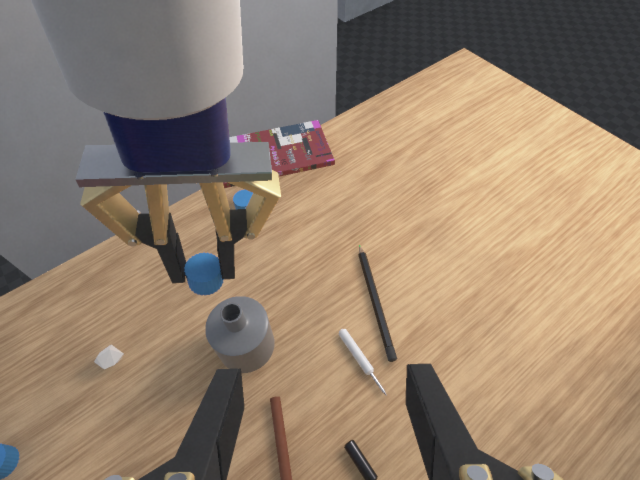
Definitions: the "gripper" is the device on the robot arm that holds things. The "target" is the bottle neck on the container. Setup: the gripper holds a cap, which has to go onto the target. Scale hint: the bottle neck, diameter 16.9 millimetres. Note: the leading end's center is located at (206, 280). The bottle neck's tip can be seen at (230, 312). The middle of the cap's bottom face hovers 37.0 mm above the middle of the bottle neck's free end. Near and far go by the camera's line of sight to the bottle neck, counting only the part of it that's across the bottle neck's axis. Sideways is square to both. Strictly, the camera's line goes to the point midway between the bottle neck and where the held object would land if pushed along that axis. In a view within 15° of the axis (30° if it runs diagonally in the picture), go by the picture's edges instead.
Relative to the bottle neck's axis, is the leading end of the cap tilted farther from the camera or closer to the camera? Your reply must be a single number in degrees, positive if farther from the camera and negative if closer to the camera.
-0.5
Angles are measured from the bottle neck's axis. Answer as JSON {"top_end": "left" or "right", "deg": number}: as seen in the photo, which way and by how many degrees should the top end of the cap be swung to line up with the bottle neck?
{"top_end": "left", "deg": 7.7}
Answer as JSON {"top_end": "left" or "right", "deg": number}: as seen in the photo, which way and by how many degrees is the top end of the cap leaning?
{"top_end": "right", "deg": 7.7}
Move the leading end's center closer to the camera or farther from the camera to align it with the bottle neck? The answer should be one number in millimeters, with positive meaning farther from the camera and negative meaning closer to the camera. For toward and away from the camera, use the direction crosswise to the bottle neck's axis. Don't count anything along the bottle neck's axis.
-12.5
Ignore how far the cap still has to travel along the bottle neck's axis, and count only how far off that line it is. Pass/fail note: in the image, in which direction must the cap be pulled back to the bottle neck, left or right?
Right
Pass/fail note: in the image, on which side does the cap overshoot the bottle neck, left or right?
Left
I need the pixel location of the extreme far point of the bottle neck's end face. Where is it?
(226, 303)
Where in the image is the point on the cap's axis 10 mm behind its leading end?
(204, 272)
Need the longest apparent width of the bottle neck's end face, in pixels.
23
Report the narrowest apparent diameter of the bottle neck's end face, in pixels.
20
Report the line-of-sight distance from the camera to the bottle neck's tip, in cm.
32.6 cm
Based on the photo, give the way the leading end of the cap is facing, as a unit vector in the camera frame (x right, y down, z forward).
[-0.10, 0.61, 0.79]
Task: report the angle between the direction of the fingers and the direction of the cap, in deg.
0.0
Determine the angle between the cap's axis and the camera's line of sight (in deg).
33.1
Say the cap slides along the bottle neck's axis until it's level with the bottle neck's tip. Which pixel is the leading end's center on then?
(217, 303)
